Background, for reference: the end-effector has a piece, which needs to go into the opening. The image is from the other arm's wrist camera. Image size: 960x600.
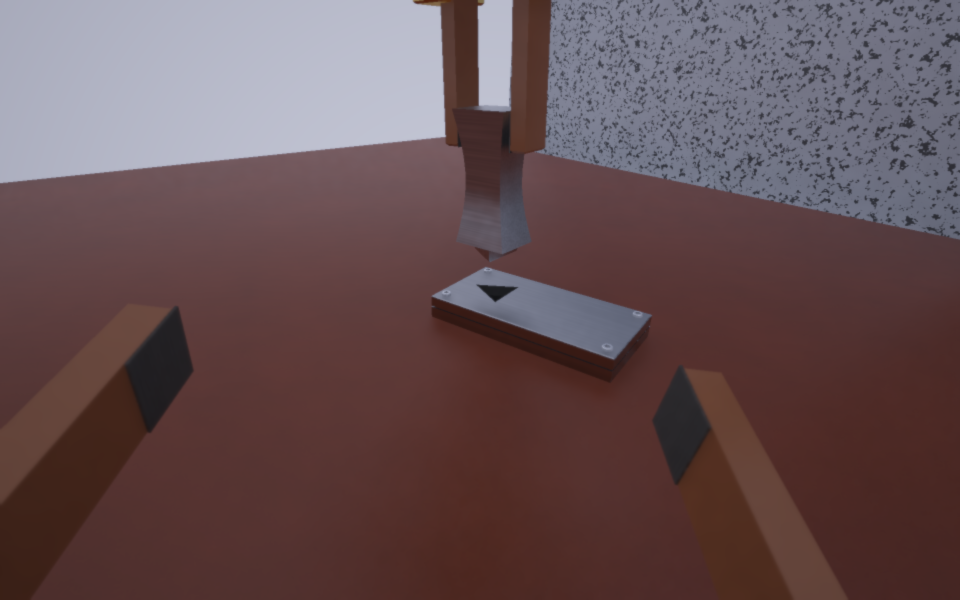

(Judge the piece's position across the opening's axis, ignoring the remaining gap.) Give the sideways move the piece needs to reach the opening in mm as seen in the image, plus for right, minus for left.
+2.4 mm

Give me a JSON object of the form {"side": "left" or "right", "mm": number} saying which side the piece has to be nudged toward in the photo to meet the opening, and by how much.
{"side": "right", "mm": 2.4}

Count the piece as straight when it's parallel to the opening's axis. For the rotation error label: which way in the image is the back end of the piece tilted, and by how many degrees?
Left, 2°

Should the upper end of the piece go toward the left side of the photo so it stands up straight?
No

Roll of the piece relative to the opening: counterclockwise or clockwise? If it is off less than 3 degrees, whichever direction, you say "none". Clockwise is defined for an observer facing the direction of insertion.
Clockwise

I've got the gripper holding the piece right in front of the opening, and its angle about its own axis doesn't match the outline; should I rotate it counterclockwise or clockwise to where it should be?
Rotate it 6° counterclockwise.

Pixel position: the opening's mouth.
[496, 291]

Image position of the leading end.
[493, 253]

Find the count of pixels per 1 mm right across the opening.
1.9

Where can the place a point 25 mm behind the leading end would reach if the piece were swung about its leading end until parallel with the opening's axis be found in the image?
[495, 206]

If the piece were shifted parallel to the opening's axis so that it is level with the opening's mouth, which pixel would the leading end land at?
[492, 289]

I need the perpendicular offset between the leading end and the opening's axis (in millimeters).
2.9 mm
